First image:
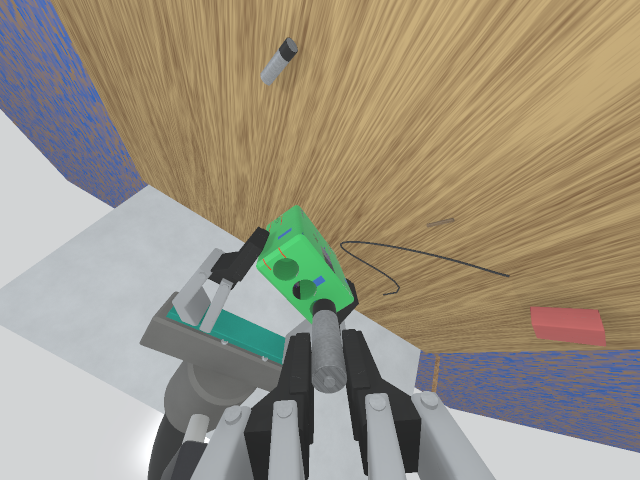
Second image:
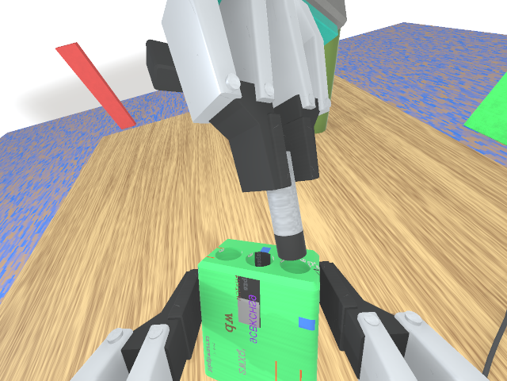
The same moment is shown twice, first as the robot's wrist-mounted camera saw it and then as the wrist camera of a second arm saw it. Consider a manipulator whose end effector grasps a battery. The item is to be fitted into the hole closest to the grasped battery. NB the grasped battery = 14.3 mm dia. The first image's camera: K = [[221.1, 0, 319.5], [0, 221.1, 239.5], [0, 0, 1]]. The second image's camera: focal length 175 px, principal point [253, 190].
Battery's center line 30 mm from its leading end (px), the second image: [282, 195]
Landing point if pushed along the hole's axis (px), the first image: [323, 304]
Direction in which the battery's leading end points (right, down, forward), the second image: [0.18, 0.98, 0.09]
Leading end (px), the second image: [292, 253]
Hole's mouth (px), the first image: [321, 308]
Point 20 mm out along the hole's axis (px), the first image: [326, 332]

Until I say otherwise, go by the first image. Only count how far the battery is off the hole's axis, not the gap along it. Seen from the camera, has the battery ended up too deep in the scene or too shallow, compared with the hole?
Too shallow

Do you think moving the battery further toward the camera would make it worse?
Yes

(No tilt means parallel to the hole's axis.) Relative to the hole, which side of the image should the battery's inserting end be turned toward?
Left
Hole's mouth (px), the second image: [295, 264]
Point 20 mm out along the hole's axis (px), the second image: [295, 224]
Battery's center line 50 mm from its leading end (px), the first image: [329, 380]
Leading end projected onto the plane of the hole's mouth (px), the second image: [292, 261]
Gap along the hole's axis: 3.8 mm

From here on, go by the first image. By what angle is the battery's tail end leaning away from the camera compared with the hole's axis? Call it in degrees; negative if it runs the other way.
-9

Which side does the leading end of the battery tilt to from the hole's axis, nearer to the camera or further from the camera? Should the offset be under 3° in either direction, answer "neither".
Further
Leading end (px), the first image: [324, 308]

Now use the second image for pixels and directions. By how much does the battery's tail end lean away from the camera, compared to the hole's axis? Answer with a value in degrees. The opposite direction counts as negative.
1
